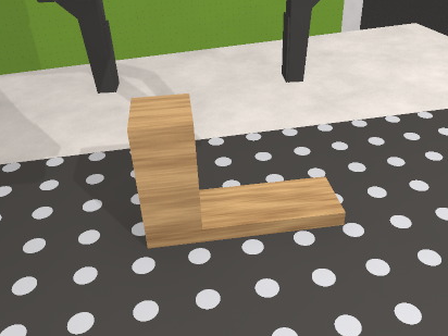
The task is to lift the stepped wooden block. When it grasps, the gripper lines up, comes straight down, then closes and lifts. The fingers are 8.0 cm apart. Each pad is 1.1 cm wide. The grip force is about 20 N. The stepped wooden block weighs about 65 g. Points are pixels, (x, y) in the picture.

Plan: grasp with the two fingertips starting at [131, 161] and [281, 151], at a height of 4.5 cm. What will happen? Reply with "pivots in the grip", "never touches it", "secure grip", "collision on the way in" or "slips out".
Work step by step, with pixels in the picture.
Way in: clear.
The fingers overlap it by 2.9 cm from their tips.
Width at the pads: 3.0 cm
Once gripped, the pads press on it head-on.
Weight: about 65 g
Center of mass: [194, 181], 1.3 cm horizontally from the middle of where it's gripped
The pads can hold that.
Answer: secure grip
